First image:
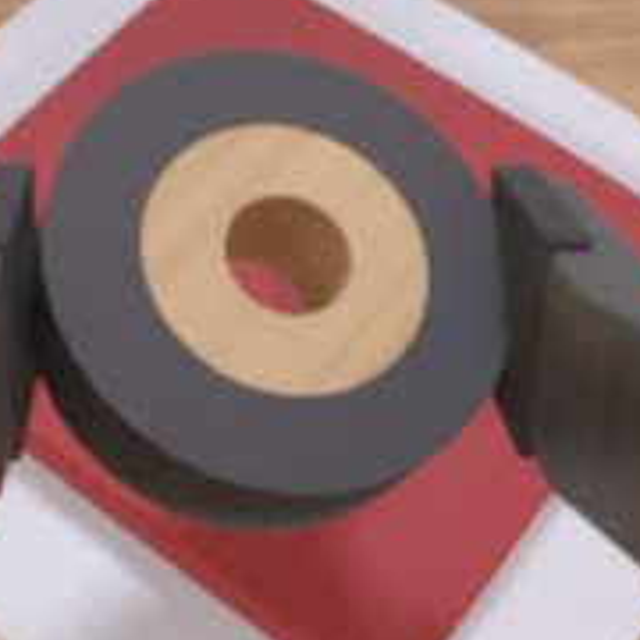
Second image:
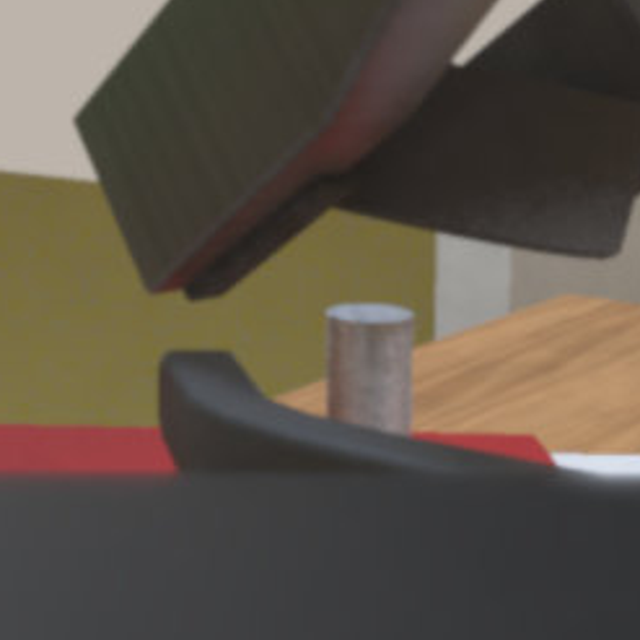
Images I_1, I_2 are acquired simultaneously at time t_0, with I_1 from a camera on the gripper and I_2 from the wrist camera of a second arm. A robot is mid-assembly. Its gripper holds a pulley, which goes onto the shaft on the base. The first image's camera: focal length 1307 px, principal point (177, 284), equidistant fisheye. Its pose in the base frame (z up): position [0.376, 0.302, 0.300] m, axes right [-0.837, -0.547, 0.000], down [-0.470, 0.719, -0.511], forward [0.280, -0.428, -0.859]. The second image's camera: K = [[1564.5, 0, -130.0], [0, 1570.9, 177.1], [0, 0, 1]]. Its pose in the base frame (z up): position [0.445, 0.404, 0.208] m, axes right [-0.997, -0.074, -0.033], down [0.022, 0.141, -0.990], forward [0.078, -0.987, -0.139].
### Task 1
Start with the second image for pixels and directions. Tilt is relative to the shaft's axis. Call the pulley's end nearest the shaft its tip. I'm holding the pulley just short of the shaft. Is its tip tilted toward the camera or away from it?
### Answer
Toward the camera.

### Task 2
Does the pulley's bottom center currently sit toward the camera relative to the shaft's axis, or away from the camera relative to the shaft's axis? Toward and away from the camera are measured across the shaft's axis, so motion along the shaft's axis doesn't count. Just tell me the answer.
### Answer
Toward

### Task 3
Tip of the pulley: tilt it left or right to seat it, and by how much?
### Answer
Right by 13°

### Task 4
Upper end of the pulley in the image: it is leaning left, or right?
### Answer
right
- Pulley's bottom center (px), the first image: (248, 315)
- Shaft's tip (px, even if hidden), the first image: (358, 278)
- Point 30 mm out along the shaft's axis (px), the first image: (392, 126)
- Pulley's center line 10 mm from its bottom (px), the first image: (274, 275)
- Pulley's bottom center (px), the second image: (374, 201)
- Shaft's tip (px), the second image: (369, 313)
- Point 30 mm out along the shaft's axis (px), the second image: (372, 53)
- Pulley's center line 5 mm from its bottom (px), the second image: (386, 153)
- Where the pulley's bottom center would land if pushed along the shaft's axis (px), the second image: (372, 357)
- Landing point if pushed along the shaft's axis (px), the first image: (241, 385)

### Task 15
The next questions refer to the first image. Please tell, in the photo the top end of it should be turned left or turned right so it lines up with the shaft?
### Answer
left

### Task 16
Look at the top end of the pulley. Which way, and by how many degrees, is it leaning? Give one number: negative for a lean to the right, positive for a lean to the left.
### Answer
-13°

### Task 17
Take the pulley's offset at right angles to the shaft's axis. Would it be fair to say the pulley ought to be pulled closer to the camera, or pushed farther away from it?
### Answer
pushed

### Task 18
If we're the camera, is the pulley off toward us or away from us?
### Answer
toward us
